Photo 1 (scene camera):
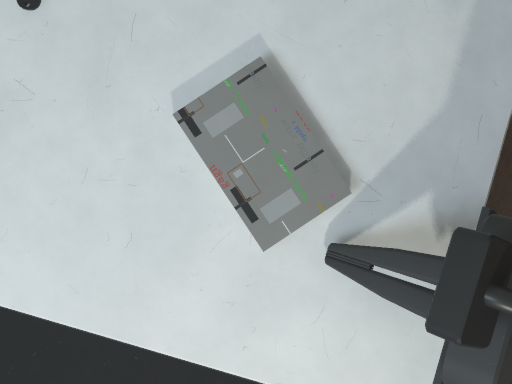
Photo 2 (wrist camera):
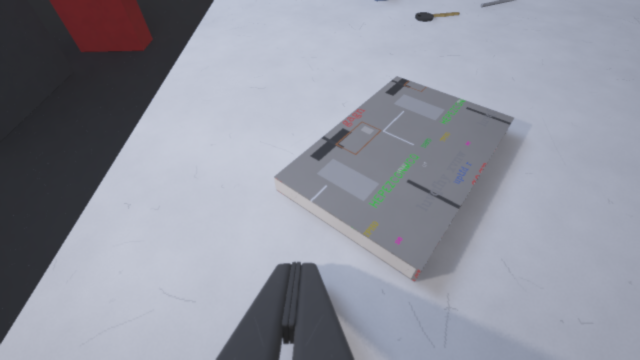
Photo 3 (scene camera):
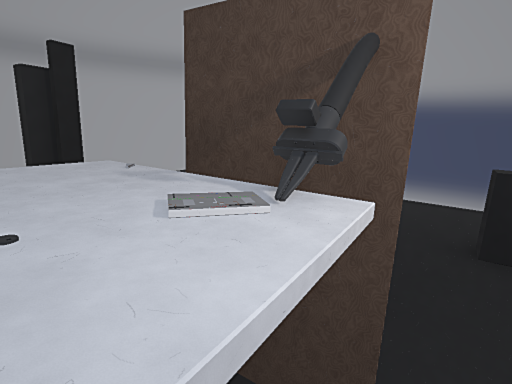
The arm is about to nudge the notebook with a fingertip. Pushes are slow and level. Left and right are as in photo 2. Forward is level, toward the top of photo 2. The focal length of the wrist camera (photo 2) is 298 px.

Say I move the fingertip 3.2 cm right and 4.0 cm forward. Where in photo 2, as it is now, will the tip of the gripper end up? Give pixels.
(360, 196)

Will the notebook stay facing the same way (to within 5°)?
Yes.

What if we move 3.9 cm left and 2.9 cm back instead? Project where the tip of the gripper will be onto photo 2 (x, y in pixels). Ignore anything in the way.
(188, 344)
